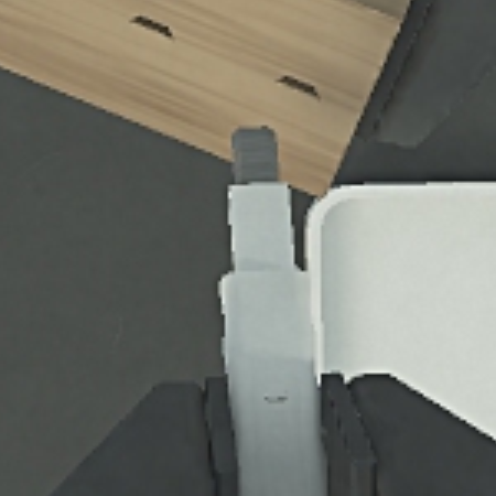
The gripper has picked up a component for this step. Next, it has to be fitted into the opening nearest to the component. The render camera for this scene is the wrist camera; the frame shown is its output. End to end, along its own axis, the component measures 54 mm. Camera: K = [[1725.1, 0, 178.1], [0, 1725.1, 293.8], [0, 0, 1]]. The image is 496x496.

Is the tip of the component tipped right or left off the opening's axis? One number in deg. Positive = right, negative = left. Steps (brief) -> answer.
Tip at [253, 130]
30 mm back along its center line: [271, 362]
If it were straight, that would be at [161, 336]
The difference has a component of 111.2 px right
At about 10.06 px/mm, that's 111.2 / 10.06 = 11.1 mm
Its back end leans asin(11.1 / 30) = 22° that way, so its tip points left
Answer: -22
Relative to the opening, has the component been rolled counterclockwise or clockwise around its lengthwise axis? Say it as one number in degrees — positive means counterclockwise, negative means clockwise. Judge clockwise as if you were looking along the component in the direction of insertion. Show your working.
Across its tip, its midline runs from [232, 130] to [275, 129]
Matched to the opening, that would run from [232, 127] to [274, 132]
So it's rolled about 12° counterclockwise
Answer: 12
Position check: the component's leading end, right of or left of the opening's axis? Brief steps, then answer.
Tip at [253, 130], opening at [299, 86]
Gap along the axis ≈ 8.6 mm
Pushed straight in, it lands at [277, 77]
Its miss has a component of 23.4 px left
Scale that way ≈ 8.91 px/mm
Offset = 23.4 / 8.91 = 2.6 mm
Answer: left
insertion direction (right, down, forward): [0.33, -0.74, 0.59]
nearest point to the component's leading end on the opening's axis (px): [276, 138]
